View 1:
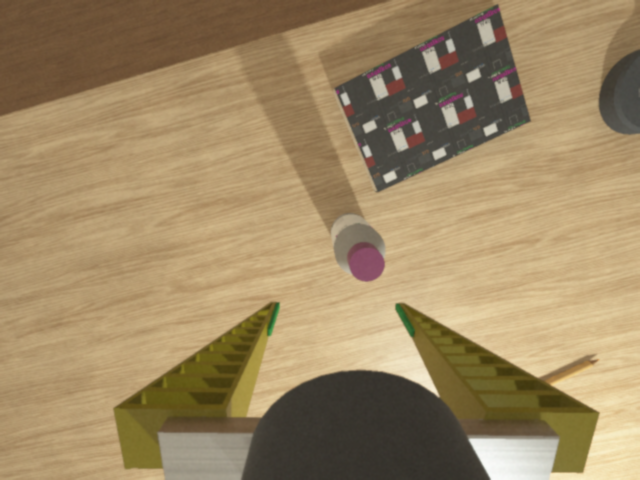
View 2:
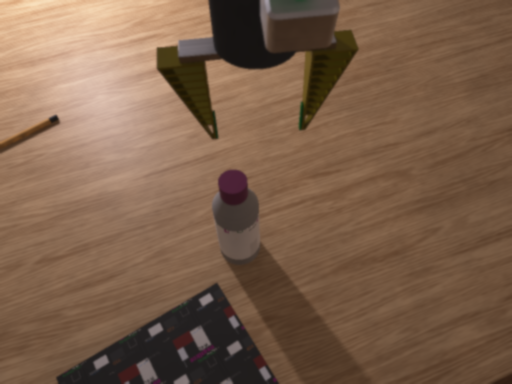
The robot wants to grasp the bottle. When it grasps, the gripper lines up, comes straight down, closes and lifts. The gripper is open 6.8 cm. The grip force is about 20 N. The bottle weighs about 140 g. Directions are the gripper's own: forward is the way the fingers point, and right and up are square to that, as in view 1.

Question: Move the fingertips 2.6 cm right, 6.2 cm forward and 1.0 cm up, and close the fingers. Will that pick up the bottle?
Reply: Yes.

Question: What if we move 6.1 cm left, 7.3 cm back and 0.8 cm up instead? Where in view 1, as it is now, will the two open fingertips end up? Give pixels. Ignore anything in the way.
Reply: [61, 381] and [268, 383]

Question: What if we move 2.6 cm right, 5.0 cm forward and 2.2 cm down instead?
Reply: [323, 301] and [409, 302]

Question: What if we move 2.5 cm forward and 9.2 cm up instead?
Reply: [281, 145] and [394, 146]

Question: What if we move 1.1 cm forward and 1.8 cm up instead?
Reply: [281, 269] and [392, 270]
